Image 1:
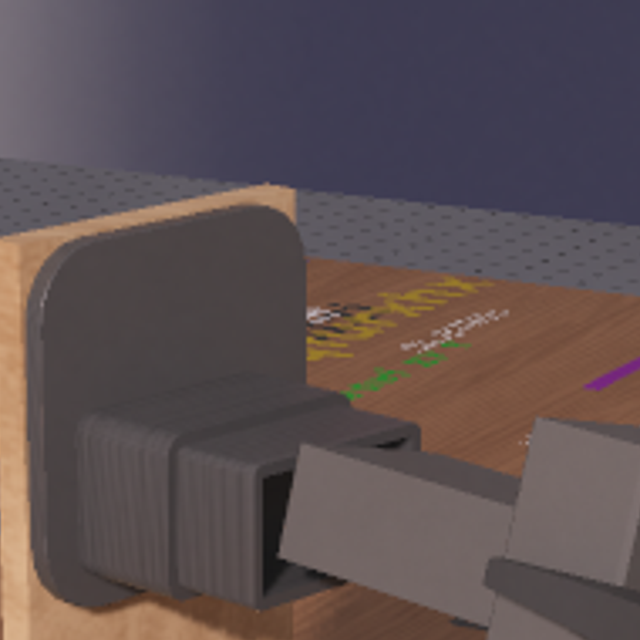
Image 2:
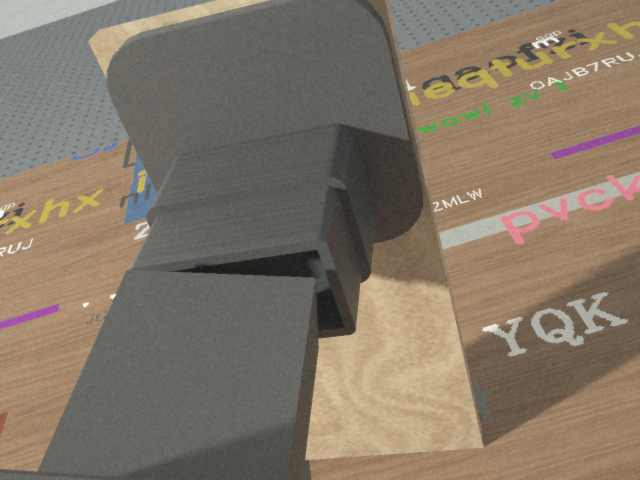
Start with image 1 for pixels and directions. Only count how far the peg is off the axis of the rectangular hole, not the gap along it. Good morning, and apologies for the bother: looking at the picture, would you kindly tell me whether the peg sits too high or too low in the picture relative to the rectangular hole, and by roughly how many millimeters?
Too high, by 2.7 mm

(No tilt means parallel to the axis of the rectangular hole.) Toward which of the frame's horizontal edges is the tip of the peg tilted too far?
Toward the top edge

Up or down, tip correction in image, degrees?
Down 2°

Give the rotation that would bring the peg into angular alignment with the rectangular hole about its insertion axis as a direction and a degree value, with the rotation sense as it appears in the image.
anticlockwise 14 deg

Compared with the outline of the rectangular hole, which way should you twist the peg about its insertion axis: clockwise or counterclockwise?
Twist it counterclockwise.

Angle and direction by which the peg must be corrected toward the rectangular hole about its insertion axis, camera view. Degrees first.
14° counterclockwise

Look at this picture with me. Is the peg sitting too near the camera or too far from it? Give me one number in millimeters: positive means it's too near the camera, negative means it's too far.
+2.3 mm

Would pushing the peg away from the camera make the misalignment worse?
No

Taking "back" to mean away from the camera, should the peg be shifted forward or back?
back
